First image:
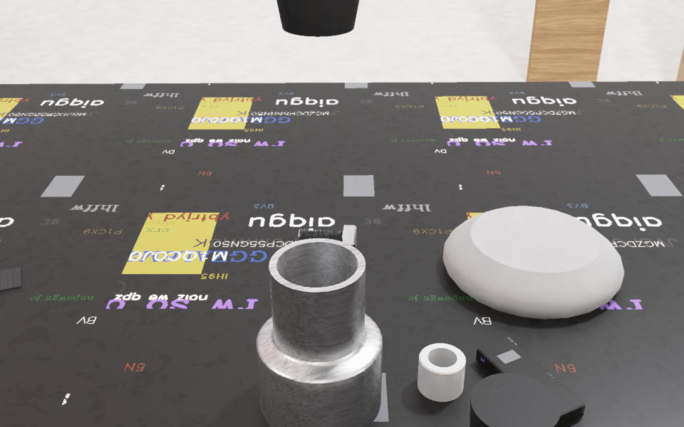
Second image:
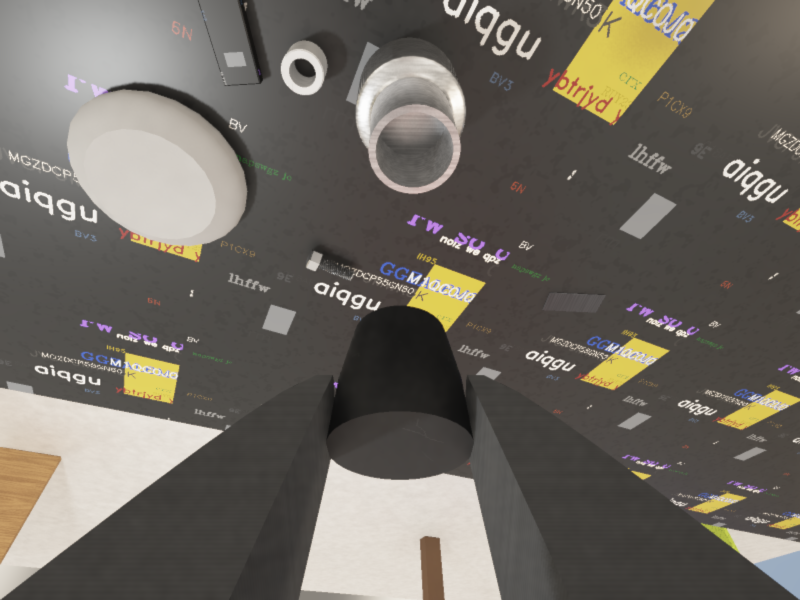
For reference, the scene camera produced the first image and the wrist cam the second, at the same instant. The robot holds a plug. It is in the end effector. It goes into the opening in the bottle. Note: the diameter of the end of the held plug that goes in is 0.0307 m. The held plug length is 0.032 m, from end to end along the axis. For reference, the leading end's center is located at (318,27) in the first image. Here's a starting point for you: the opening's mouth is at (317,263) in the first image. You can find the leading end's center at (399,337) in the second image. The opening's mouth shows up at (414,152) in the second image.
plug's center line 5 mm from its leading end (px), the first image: (318,12)
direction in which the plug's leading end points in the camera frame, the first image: [0.00, 0.88, 0.47]
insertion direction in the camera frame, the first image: [0.01, 0.87, 0.49]
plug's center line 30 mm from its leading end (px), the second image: (399,439)
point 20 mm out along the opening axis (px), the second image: (417,175)
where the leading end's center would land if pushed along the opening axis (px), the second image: (395,180)
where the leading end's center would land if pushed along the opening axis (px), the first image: (322,243)
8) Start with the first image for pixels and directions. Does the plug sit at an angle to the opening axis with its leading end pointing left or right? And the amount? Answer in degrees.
left, 1°
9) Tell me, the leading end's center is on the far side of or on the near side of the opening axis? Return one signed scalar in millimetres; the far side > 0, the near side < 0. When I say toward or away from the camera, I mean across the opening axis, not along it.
14.6
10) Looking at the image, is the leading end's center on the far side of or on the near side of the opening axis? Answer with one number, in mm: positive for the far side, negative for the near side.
14.6
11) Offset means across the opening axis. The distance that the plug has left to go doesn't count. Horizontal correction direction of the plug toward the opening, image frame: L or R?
L
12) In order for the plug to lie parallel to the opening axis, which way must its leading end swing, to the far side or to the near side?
far side
